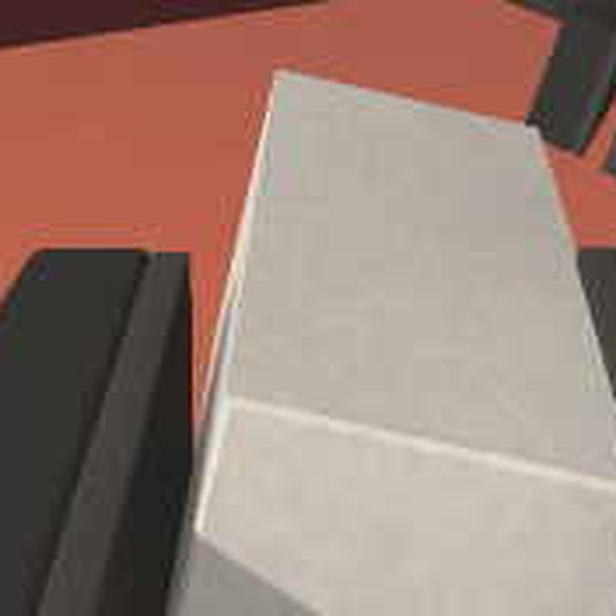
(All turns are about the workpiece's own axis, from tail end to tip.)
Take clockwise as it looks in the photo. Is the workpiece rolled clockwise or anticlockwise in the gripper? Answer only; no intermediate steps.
Clockwise
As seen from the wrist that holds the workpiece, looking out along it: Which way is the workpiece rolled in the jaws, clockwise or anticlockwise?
Clockwise
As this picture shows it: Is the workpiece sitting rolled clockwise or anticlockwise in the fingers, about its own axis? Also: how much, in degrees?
Clockwise, 13.7°
